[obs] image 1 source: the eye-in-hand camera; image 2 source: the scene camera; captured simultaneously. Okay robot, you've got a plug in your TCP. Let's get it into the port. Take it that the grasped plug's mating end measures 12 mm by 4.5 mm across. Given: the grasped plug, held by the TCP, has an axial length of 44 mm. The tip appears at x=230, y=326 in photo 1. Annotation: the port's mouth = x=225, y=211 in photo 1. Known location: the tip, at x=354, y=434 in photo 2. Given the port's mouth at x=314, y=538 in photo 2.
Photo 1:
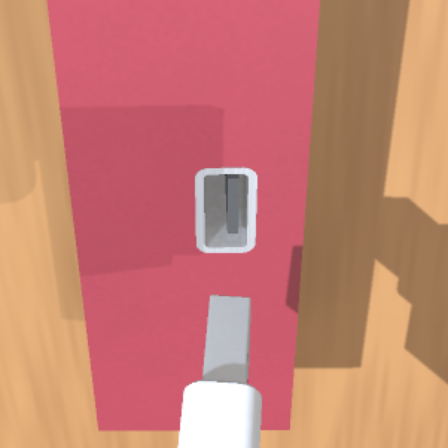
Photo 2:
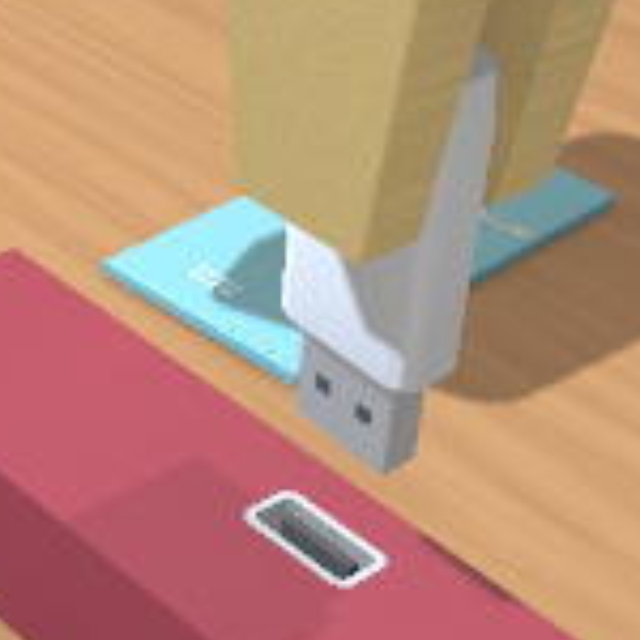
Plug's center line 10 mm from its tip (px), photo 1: x=224, y=405
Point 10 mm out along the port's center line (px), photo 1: x=228, y=275
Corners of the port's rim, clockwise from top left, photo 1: x=203, y=174, x=248, y=173, x=246, y=246, x=204, y=247
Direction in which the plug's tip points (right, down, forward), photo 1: [0.11, -0.70, 0.71]
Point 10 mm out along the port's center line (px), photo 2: x=325, y=458
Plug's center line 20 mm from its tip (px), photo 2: x=375, y=268
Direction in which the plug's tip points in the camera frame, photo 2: [-0.04, 0.76, 0.65]
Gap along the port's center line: 14.8 mm
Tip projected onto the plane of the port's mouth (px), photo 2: x=336, y=553
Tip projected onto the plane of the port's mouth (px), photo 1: x=226, y=229
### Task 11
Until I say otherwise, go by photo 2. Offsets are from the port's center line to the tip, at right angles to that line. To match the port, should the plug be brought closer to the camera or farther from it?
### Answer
Farther
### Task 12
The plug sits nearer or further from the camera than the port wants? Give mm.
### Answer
Nearer, 1.9 mm.
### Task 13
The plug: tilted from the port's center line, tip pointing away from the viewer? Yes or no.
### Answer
Yes
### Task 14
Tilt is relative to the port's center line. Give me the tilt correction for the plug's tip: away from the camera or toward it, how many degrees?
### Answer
Toward the camera, 6.4°
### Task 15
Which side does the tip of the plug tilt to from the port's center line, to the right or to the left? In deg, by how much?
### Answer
Right, 0.8 degrees
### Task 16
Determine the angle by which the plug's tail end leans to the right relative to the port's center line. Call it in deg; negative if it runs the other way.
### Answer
-0.8
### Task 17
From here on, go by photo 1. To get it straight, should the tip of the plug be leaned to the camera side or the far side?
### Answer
Lean it 3.3° to the far side.
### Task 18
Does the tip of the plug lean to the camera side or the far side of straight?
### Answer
It leans to the camera side, by 3.3°.
